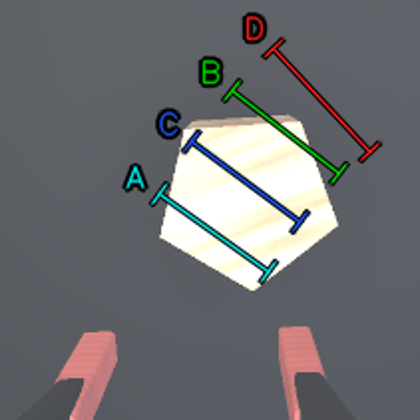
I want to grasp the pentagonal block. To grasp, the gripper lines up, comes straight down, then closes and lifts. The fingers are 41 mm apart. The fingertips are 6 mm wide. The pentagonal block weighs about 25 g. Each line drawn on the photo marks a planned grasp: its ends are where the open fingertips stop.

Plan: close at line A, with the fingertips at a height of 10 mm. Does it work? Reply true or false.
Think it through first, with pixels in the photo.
Open fingertips: (159, 194) and (268, 271)
Way in: clear.
The fingers overlap it by 19 mm from their tips.
Width at the pads: 32 mm
Once gripped, the pads press on it about 20° from head-on.
Weight: about 25 g
Center of mass: (245, 191), 18 mm horizontally from the middle of where it's gripped
The pads can hold that.
Answer: true
